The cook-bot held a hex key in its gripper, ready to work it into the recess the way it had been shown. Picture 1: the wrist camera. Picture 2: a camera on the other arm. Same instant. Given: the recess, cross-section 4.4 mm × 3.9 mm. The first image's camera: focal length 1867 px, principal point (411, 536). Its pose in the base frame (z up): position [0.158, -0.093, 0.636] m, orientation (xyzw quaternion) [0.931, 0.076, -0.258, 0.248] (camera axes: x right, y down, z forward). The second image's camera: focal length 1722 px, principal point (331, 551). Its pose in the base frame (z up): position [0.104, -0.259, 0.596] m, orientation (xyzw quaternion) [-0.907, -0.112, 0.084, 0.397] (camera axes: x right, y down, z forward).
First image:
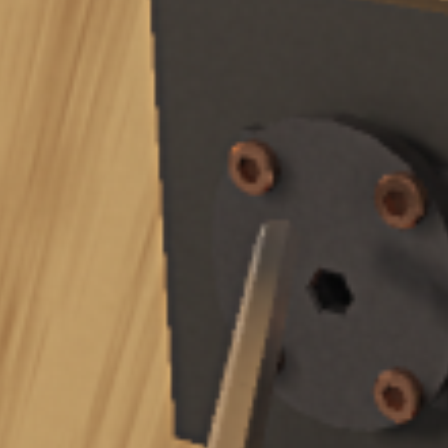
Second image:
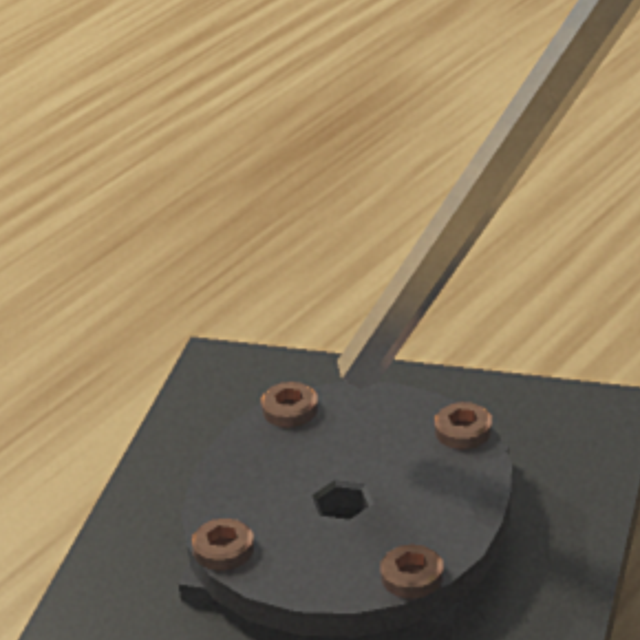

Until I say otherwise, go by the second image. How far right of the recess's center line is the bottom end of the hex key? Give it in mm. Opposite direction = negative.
1.8
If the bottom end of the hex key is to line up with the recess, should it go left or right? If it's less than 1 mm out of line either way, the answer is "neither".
Left
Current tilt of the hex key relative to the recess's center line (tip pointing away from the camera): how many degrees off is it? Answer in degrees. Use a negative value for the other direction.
11
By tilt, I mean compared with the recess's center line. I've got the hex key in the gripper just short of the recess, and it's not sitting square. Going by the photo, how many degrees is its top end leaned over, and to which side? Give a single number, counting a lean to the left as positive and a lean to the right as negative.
-28°
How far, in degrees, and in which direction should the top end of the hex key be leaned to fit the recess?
28° to the left
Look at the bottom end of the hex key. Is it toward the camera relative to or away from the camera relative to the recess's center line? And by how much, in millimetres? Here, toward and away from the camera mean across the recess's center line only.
7.4 mm away
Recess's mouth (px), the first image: (330, 294)
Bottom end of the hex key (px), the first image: (279, 236)
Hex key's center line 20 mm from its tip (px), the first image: (258, 335)
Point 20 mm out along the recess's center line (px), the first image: (196, 373)
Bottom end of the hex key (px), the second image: (355, 373)
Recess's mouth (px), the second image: (342, 499)
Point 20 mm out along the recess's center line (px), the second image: (326, 293)
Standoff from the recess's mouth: 7.1 mm
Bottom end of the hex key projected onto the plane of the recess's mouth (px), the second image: (360, 441)
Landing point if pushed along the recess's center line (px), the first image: (325, 212)
